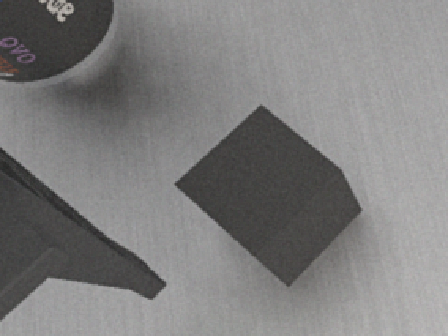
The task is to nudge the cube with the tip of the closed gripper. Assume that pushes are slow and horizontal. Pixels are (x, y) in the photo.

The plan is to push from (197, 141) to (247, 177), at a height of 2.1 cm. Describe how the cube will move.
It slides along with almost no turn.
